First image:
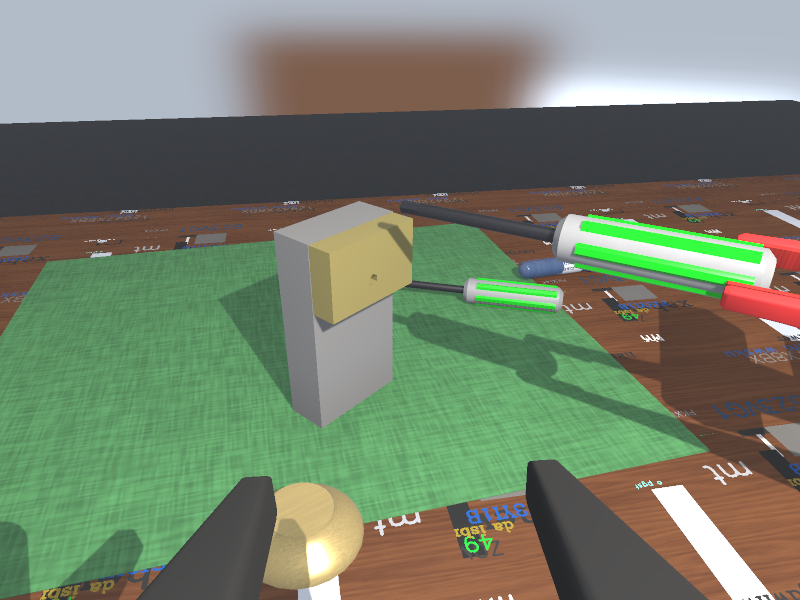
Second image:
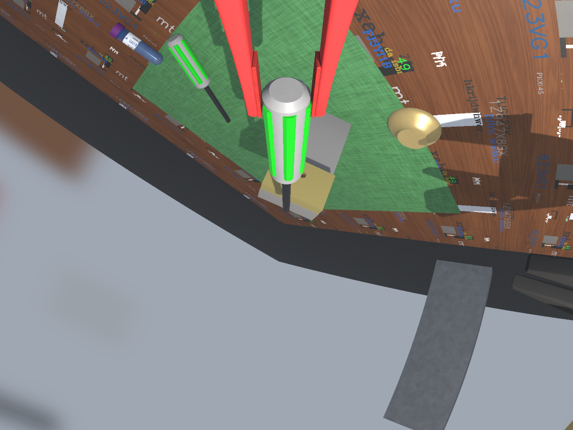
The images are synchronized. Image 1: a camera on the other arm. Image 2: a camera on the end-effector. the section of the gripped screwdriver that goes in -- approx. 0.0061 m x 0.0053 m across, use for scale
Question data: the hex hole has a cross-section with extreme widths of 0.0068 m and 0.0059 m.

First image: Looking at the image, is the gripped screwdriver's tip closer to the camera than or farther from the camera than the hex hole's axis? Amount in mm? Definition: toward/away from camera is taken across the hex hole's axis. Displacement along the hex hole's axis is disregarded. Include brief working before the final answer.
The first image: leading end at [402, 206], hex hole at [373, 279]
The second image: leading end at [286, 209], hex hole at [302, 174]
Let g be the gap along the axis, d the offset away from the first image's camera, and s the offset downward in the first image
s ≈ -38.8 mm
In the first image it looks -0.4 mm out along the axis: 0.79 g + 0.61 d + 0.05 s = -0.4
In the second image it looks 3.5 mm across the axis (right is positive): -0.93 d + 0.36 s = 3.5
Solving: g = 16.5 mm, d = -18.8 mm
Final answer: closer, 18.8 mm
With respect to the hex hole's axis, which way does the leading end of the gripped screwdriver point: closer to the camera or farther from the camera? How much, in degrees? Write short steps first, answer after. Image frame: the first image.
Leading end at [402, 206]
50 mm back along its center line: [502, 225]
If it were straight, that would be at [492, 232]
The difference has a component of 8.6 px farther from the camera
At about 1.12 px/mm, that's 8.6 / 1.12 = 7.7 mm
Its back end leans asin(7.7 / 50) = 9° that way, so its leading end points closer to the camera
Final answer: closer, 9°
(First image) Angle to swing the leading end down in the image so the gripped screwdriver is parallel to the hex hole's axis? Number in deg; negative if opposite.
-6
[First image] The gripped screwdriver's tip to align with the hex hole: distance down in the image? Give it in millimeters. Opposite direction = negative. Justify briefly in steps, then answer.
Leading end at [402, 206], hex hole at [373, 279]
Gap along the axis ≈ 16.5 mm
Pushed straight in, it lands at [376, 198]
Its miss has a component of 77.7 px up in the image
Scale that way ≈ 2.0 px/mm
Offset = 77.7 / 2.0 = 38.8 mm
Final answer: 38.8
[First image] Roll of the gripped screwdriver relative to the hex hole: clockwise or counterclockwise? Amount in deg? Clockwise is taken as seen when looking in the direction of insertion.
Hard to tell from this view: probably between 4° counterclockwise and 36° counterclockwise. A closer look or another angle would help.
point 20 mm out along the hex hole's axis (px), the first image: [402, 291]
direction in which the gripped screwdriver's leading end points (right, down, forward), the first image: [-0.86, -0.25, 0.44]
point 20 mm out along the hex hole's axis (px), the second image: [308, 166]
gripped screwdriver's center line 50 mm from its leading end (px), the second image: [286, 186]
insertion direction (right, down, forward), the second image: [-0.17, 0.23, 0.96]
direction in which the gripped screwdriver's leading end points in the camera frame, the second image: [0.00, 0.30, 0.96]
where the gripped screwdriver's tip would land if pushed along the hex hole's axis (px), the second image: [283, 213]
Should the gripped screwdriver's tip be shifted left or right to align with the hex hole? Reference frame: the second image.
right
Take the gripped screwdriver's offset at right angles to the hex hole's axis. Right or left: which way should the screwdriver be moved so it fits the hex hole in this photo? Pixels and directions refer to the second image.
right
